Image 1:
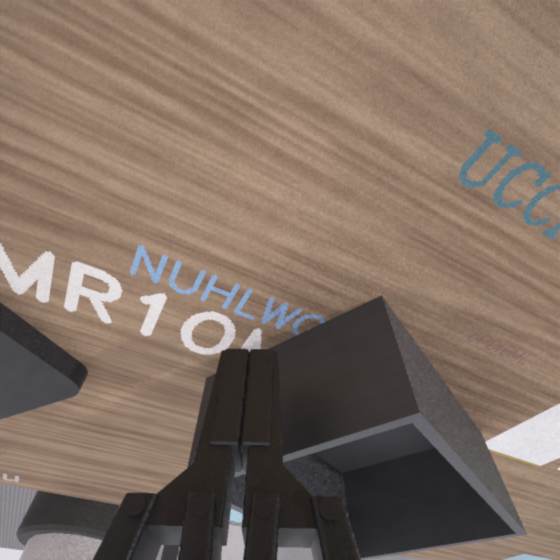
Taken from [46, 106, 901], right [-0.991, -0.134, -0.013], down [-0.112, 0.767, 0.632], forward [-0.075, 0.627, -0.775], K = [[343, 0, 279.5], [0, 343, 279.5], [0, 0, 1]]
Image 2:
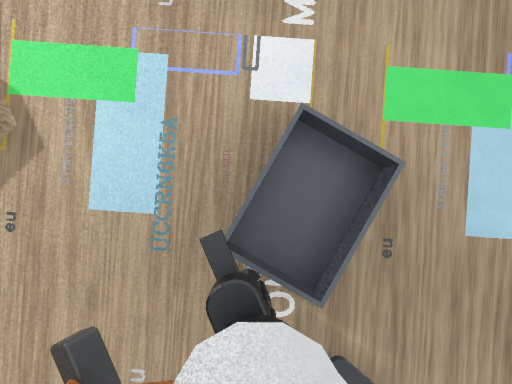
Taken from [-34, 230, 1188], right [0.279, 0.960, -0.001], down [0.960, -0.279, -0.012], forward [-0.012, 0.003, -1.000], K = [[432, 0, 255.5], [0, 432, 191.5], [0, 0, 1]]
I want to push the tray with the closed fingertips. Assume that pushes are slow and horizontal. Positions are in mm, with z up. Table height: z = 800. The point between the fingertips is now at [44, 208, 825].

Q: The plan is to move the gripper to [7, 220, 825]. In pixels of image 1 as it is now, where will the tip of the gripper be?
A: [341, 391]

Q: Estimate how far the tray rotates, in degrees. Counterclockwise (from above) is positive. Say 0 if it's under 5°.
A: -12
